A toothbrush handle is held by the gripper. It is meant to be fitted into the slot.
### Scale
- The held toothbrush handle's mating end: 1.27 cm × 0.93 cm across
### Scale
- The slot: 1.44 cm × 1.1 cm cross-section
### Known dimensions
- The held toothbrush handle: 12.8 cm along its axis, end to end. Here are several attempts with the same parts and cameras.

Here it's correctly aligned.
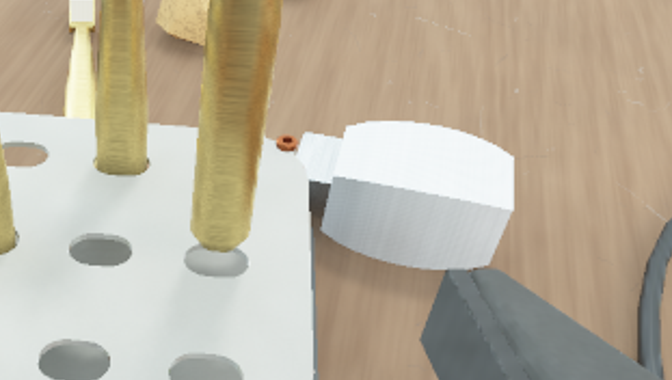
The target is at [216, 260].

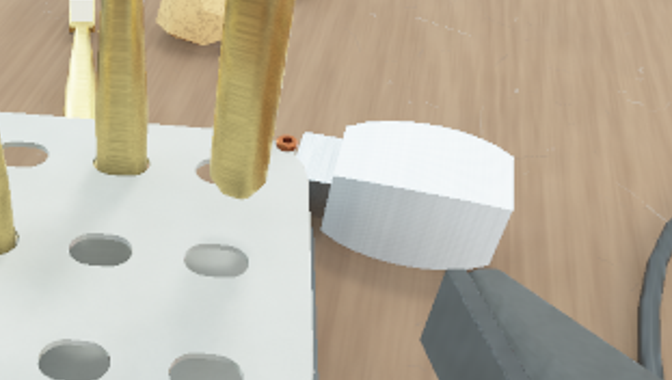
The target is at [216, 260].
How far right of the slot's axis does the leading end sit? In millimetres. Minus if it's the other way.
2
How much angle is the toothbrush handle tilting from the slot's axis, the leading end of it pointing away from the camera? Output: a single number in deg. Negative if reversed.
0
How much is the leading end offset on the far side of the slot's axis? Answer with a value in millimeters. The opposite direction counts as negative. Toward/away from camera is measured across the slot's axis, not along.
11
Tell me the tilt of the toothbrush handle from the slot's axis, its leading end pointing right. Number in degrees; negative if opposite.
0
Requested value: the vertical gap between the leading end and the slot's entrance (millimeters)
11

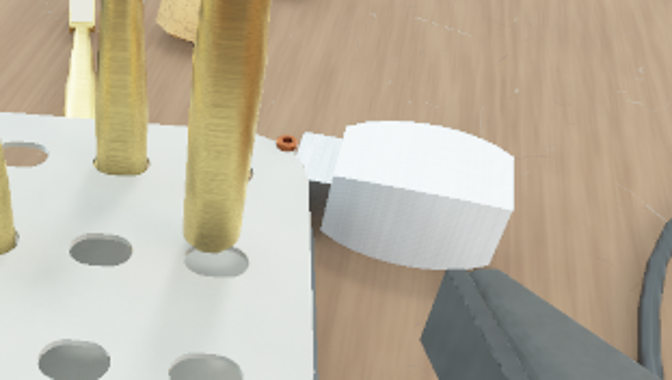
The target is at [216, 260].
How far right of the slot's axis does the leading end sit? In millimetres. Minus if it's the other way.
-2
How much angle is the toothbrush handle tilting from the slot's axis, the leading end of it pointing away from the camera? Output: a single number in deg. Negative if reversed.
11
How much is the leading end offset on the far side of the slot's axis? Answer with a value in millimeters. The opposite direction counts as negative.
5
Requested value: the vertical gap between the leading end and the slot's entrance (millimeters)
1

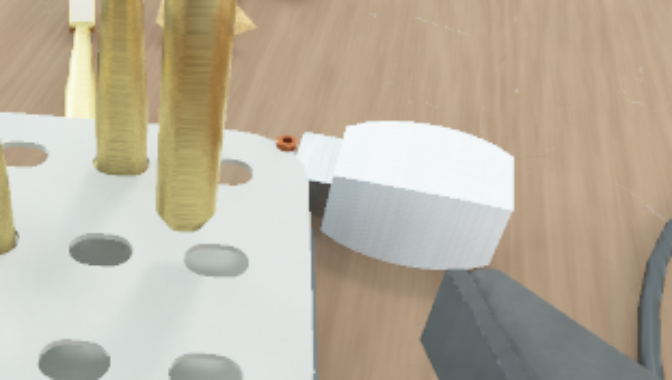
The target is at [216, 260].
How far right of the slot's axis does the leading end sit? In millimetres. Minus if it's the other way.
-8
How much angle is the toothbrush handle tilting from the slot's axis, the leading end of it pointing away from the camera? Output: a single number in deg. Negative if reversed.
-2
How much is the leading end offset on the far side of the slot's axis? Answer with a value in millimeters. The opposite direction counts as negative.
0
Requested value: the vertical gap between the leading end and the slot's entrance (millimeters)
9
